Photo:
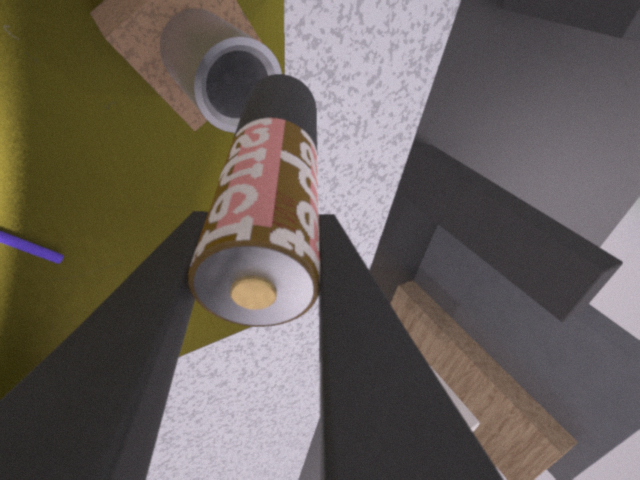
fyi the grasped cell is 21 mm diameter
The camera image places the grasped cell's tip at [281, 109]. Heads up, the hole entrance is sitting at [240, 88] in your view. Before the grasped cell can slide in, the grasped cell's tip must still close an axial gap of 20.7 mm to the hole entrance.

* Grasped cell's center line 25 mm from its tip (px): [275, 151]
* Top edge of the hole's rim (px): [235, 52]
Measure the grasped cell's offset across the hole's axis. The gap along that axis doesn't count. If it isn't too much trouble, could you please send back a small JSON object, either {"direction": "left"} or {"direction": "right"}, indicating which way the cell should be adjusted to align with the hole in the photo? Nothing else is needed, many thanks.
{"direction": "left"}
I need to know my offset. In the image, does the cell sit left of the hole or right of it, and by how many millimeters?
Right of it, 5 mm
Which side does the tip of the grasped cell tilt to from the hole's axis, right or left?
Right
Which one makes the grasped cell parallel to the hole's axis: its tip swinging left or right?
Left
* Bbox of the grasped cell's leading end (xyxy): [246, 73, 316, 142]
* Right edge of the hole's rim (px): [271, 81]
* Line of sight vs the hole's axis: 27°
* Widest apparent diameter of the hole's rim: 69 px
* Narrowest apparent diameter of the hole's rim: 63 px
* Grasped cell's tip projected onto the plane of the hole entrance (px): [254, 87]
